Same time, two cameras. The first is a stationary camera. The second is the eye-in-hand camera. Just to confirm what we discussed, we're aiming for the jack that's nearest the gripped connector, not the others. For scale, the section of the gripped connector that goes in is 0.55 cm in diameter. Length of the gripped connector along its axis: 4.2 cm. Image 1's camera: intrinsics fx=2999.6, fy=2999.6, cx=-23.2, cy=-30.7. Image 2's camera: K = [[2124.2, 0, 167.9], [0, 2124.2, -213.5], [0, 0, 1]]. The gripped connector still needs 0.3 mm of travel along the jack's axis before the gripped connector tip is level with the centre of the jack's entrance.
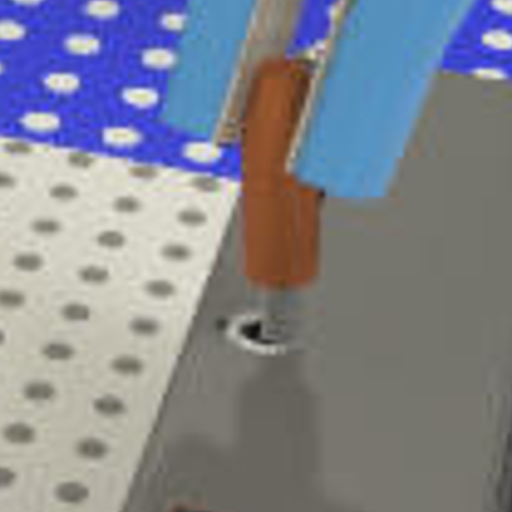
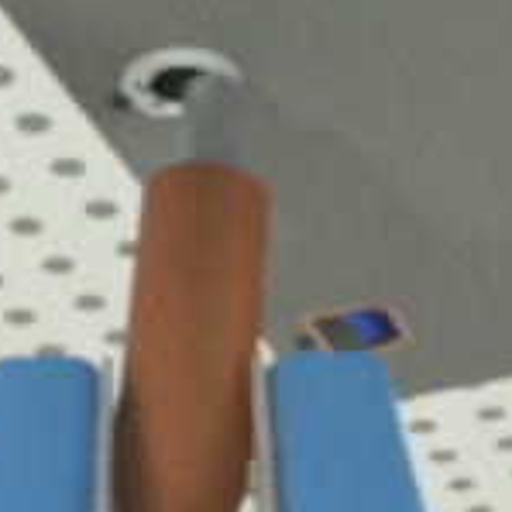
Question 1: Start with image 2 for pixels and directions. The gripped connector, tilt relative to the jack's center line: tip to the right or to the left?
Right
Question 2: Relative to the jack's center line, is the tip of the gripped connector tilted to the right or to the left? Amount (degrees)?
Right, 6 deg
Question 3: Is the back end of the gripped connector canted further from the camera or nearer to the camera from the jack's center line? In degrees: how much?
0 deg
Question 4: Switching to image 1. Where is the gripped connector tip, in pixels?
(280, 338)
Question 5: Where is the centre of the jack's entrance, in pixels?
(262, 332)
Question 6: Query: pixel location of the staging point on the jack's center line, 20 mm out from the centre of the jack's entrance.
(274, 212)
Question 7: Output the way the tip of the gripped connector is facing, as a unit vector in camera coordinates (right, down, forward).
[0.04, 0.91, 0.42]
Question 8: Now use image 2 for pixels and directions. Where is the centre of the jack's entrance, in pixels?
(181, 84)
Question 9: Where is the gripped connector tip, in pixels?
(216, 86)
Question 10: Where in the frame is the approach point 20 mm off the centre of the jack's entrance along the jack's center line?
(185, 293)
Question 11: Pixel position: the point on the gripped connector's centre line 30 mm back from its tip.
(185, 412)
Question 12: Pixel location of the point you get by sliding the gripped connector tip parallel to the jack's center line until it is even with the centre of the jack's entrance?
(215, 83)
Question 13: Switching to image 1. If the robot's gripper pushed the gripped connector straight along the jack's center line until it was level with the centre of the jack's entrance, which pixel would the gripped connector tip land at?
(279, 340)
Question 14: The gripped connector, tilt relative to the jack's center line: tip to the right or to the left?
Right
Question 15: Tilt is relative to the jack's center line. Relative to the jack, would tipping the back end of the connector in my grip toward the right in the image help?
Yes
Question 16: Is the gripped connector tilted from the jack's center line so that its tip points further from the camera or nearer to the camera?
Nearer
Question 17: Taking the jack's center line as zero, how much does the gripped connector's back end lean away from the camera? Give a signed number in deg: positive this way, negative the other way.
3
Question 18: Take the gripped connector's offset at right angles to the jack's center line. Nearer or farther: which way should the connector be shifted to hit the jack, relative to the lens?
Farther
